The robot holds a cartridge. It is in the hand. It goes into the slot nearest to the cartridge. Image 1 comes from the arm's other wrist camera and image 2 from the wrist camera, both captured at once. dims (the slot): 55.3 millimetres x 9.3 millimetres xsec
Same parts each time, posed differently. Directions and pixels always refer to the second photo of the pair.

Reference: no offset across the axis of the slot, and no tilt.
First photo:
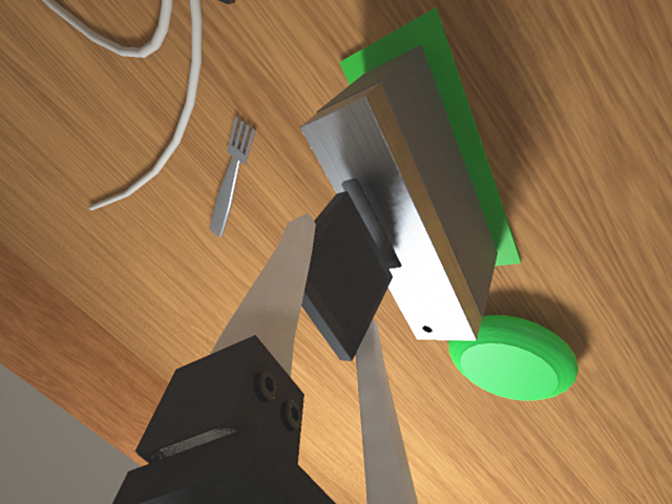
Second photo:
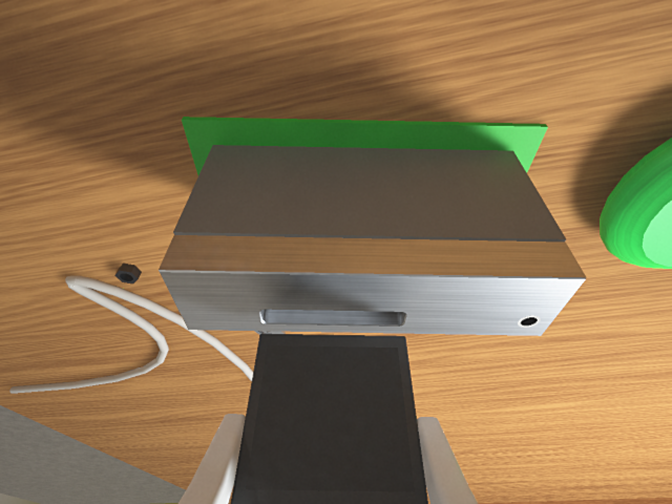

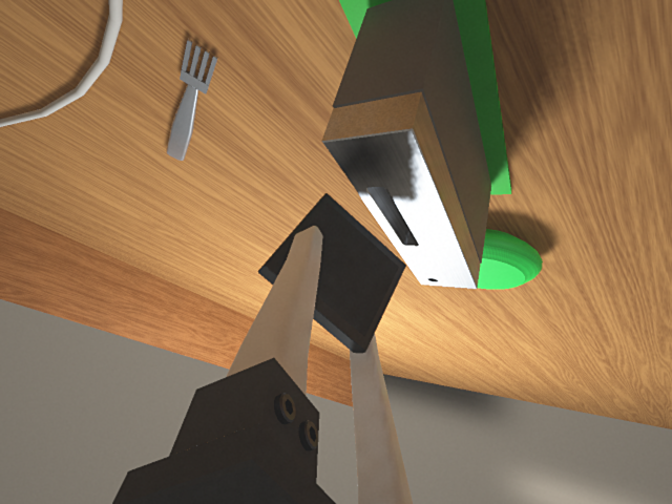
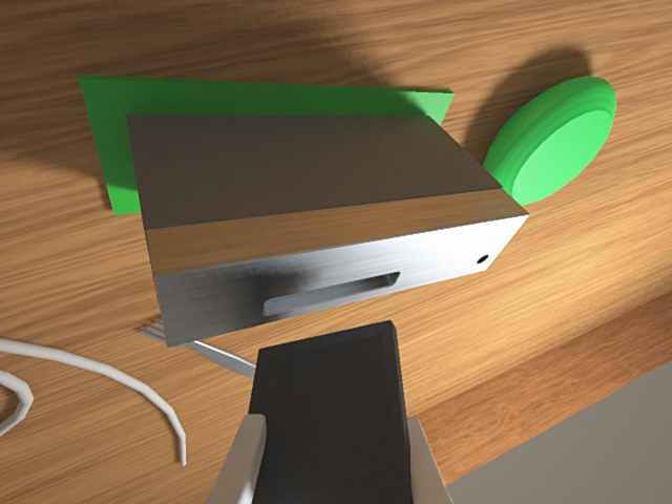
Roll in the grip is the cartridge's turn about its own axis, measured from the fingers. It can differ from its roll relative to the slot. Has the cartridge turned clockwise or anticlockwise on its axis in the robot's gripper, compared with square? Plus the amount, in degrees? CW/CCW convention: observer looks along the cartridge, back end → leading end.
anticlockwise, 24°
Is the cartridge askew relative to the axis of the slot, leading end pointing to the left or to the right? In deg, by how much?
right, 22°
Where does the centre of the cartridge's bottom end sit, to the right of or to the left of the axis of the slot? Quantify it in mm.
left, 11 mm
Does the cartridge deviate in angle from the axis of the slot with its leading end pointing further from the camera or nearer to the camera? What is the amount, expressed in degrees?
further, 11°
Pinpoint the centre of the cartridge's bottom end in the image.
[324, 339]
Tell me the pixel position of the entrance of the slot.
[336, 292]
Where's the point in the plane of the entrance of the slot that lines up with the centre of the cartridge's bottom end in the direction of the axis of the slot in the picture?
[313, 314]
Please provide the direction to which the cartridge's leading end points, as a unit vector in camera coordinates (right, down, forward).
[0.01, -0.72, 0.69]

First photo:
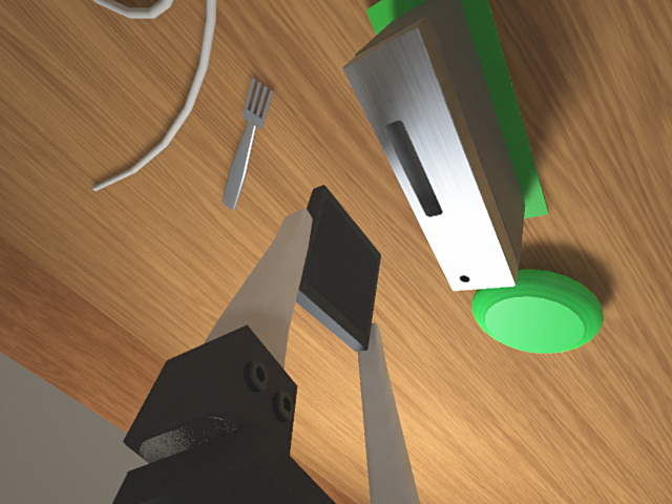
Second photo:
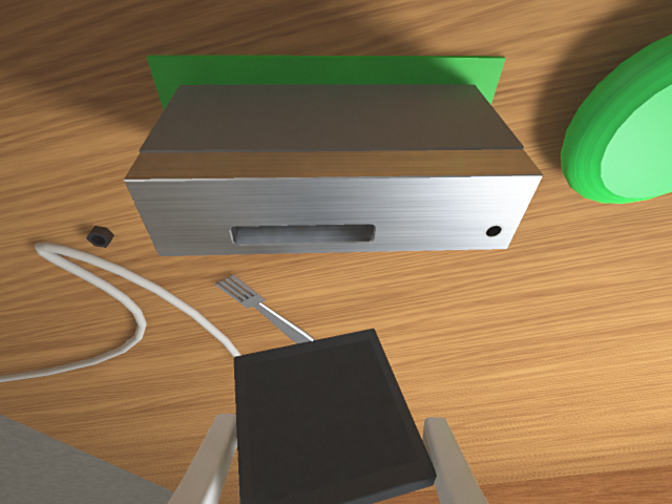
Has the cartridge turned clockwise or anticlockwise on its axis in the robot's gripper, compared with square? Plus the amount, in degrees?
anticlockwise, 1°
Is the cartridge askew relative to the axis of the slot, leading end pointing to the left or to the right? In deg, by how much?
left, 11°
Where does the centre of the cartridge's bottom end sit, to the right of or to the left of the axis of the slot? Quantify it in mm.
right, 2 mm
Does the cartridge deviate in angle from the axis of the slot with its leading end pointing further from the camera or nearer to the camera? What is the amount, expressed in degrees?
further, 8°
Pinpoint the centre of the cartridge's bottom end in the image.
[307, 347]
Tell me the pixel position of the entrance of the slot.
[303, 235]
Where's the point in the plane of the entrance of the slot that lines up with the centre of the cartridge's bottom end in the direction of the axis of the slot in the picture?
[307, 278]
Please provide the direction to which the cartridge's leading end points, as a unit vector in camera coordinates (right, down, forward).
[-0.25, -0.60, 0.76]

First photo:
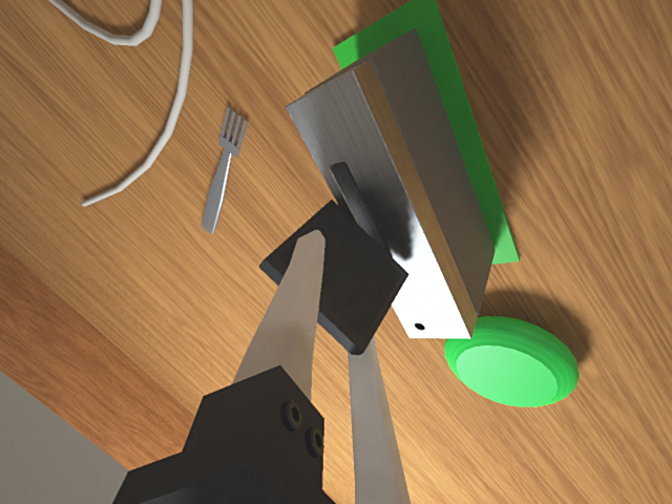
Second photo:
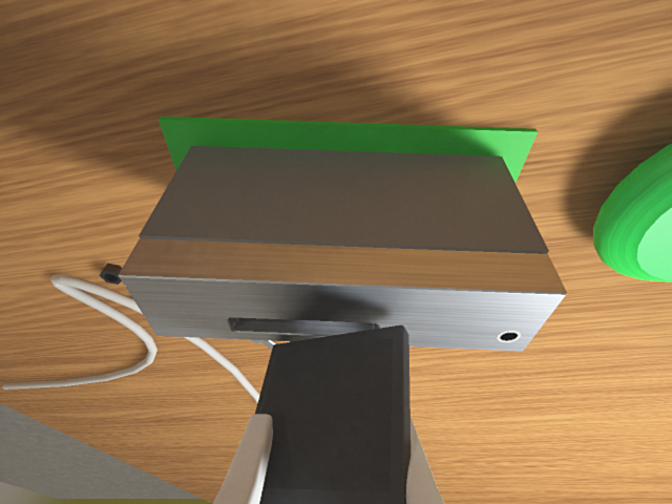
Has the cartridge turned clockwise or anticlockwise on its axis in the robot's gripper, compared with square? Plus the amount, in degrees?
anticlockwise, 27°
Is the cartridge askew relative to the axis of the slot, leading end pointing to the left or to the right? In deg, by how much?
right, 5°
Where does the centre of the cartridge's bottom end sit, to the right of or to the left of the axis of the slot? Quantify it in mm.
right, 13 mm
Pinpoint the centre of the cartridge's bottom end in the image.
[336, 339]
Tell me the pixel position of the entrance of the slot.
[303, 328]
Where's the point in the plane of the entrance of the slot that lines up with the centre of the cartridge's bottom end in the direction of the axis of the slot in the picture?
[337, 332]
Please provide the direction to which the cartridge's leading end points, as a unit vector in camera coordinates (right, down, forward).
[0.12, -0.71, 0.69]

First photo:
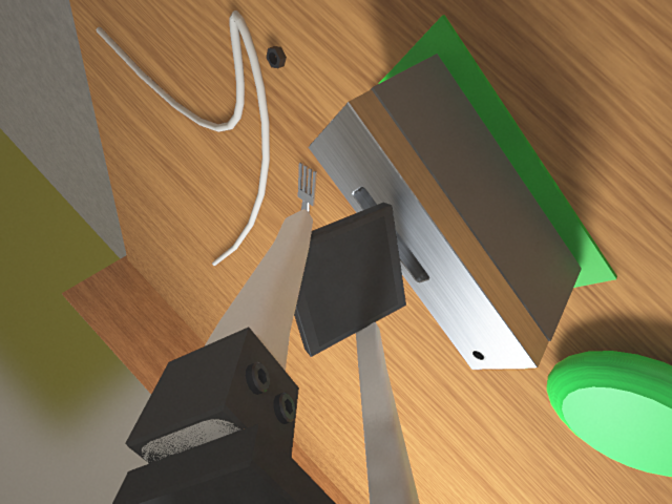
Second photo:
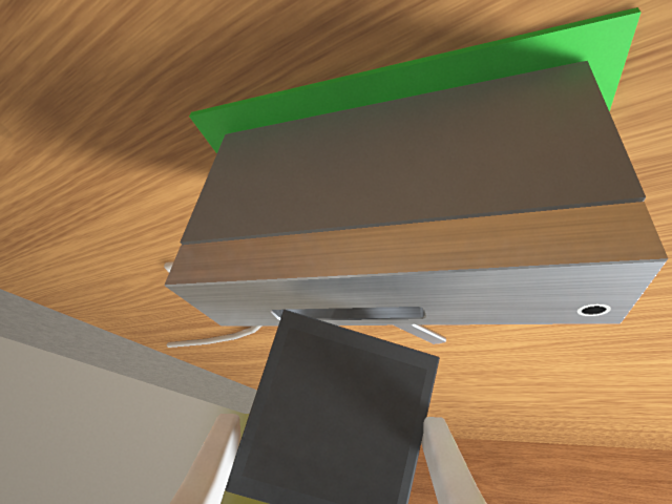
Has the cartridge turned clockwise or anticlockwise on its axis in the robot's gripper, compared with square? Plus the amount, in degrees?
clockwise, 6°
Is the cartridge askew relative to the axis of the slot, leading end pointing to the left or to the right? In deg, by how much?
right, 10°
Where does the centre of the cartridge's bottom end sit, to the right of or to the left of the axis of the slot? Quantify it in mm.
right, 6 mm
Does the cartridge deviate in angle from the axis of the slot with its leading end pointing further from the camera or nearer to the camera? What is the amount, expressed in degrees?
nearer, 18°
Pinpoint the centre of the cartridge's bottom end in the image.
[361, 333]
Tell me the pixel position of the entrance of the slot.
[344, 314]
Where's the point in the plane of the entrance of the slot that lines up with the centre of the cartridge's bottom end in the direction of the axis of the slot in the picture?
[363, 310]
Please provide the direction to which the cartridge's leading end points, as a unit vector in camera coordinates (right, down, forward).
[0.28, -0.93, 0.24]
